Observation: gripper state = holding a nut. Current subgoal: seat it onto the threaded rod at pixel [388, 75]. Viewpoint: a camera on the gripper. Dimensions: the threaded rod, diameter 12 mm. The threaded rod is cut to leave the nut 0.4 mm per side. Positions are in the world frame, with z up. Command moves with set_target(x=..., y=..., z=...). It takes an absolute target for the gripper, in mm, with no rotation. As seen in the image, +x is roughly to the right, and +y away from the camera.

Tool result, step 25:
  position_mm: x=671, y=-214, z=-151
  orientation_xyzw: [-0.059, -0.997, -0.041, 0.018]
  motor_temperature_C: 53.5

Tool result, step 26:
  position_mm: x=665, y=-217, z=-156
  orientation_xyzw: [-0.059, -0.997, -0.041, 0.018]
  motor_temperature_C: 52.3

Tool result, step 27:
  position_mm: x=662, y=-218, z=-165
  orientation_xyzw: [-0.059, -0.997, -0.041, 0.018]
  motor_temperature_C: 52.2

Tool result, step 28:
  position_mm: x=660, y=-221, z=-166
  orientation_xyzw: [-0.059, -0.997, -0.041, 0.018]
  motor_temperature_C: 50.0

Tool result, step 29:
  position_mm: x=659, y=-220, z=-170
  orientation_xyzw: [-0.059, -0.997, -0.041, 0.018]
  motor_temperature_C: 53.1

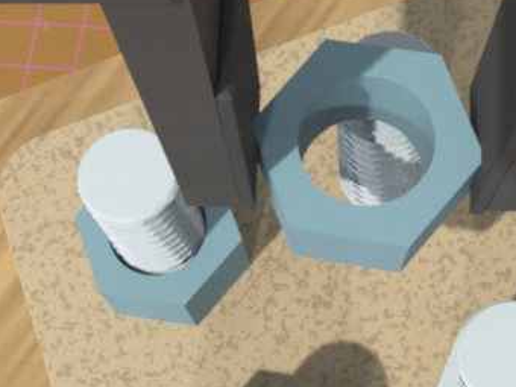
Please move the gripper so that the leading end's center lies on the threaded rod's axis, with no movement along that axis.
set_target(x=663, y=-207, z=-170)
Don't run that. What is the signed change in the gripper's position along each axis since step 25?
x=-12, y=-6, z=-19
